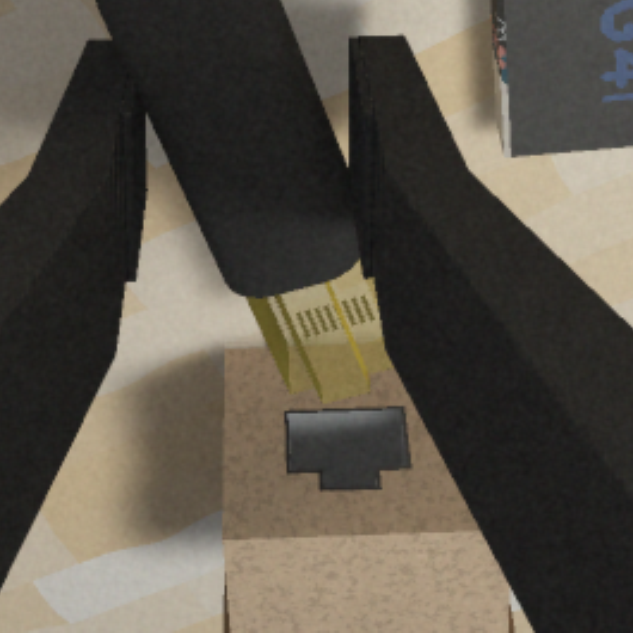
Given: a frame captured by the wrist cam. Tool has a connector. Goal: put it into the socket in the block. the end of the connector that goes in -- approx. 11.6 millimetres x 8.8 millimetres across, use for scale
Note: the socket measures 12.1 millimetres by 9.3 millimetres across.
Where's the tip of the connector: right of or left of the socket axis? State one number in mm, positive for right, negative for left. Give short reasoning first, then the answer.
Tip at (343,356), socket at (346,439)
Gap along the axis ≈ 11.7 mm
Pushed straight in, it lands at (346,438)
Its miss has a component of 0.2 px left
Scale that way ≈ 9.54 px/mm
Offset = 0.2 / 9.54 = 0.0 mm
Answer: 0.0

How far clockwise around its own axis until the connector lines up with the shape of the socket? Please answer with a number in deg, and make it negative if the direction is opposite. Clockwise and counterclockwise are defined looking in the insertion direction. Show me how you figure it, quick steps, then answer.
Across its tip, its midline runs from (289,370) to (398,342)
Matched to the socket, that would run from (289,370) to (398,342)
So it's rolled about 0°
Answer: 0

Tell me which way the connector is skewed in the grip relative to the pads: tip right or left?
Right

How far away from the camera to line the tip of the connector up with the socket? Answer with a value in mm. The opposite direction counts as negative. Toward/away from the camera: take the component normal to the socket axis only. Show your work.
Tip at (343,356), socket at (346,439)
Gap along the axis ≈ 11.7 mm
Pushed straight in, it lands at (346,438)
Its miss has a component of 1.4 px away from the camera
Scale that way ≈ 8.0 px/mm
Offset = 1.4 / 8.0 = 0.2 mm
Answer: -0.2

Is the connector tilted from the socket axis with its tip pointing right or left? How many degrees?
16° right

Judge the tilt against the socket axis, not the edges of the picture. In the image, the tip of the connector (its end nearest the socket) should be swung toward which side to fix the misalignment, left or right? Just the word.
left
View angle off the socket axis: 40°
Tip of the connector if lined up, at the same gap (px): (344,358)
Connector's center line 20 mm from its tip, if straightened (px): (339,204)
